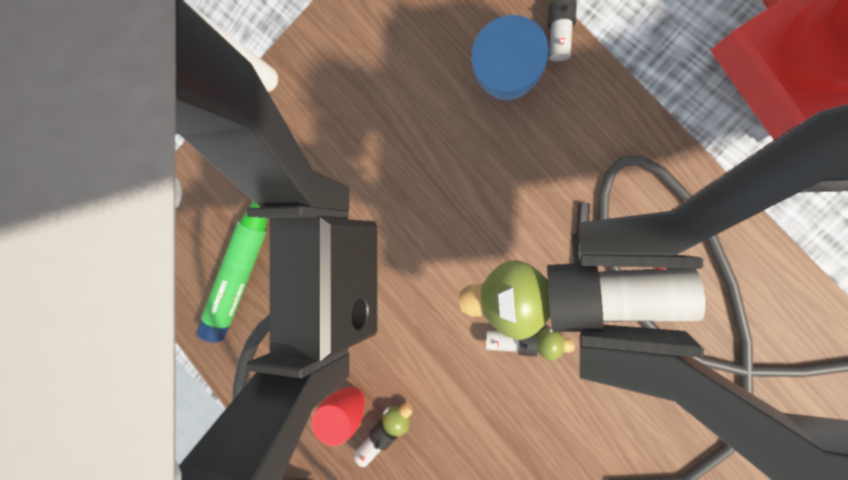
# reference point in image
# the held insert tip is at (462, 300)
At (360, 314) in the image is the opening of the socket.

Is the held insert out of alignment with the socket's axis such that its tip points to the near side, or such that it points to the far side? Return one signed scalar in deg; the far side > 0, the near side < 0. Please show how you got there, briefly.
If it were straight, the held insert would be seen about 74° from end-on
It's seen about 76° from end-on
Its tail end leans 76 - 74 = 2° to the far side, so its tip points to the near side
Answer: -2

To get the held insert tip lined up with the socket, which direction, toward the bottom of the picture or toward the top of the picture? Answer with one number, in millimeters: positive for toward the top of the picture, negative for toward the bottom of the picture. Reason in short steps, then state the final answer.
Tip at (462, 300), socket at (360, 314)
Gap along the axis ≈ 26.7 mm
Pushed straight in, it lands at (361, 294)
Its miss has a component of 19.7 px toward the top of the picture
Scale that way ≈ 3.99 px/mm
Offset = 19.7 / 3.99 = 4.9 mm
Answer: -4.9
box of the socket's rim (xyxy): [352, 298, 367, 329]
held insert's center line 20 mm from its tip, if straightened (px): (552, 306)
